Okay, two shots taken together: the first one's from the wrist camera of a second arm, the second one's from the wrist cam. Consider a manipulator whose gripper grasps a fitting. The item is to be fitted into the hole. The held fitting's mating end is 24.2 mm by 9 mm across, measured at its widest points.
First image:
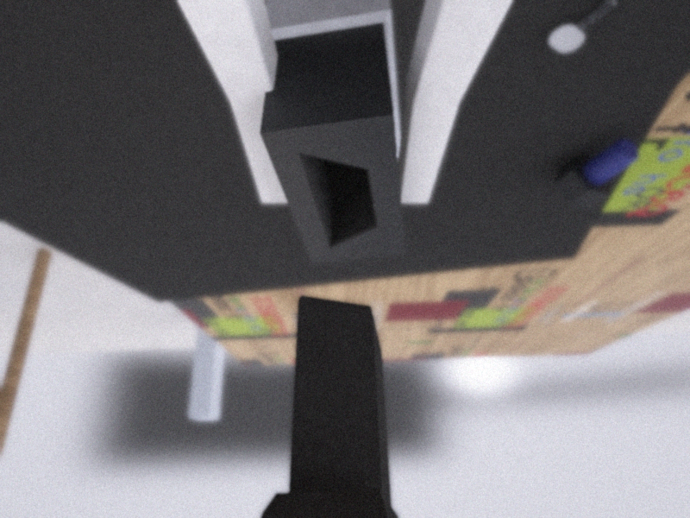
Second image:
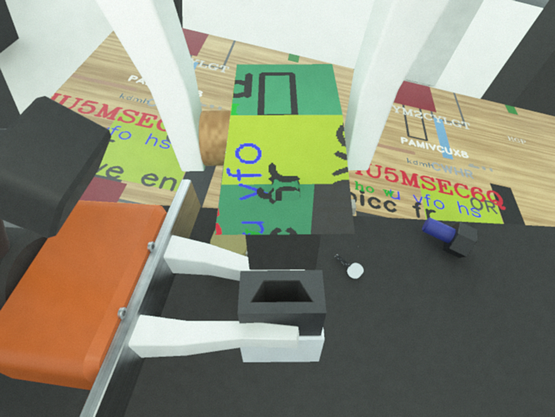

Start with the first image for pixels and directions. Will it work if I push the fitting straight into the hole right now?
Yes. It's lined up and straight, so slide it straight in.
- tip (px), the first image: (347, 329)
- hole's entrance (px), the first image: (344, 203)
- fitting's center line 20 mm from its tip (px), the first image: (350, 476)
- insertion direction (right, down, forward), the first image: [-0.01, -0.83, 0.56]
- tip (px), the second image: (282, 259)
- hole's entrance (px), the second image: (281, 291)
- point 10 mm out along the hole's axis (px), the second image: (281, 279)
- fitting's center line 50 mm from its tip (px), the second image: (284, 159)
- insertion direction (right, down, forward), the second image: [0.00, 0.64, 0.77]
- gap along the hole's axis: 24.6 mm
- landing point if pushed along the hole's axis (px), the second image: (281, 291)
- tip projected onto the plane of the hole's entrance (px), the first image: (344, 203)
